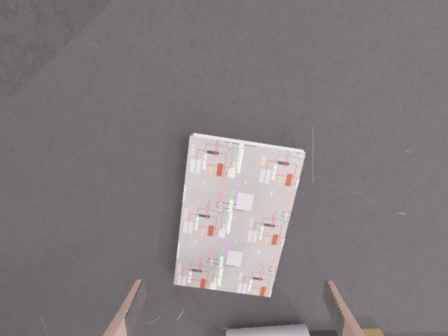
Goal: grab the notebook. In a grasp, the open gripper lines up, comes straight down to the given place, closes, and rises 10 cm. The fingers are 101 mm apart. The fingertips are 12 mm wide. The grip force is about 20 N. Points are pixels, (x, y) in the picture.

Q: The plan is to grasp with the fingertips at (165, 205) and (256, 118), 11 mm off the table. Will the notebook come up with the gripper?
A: No.
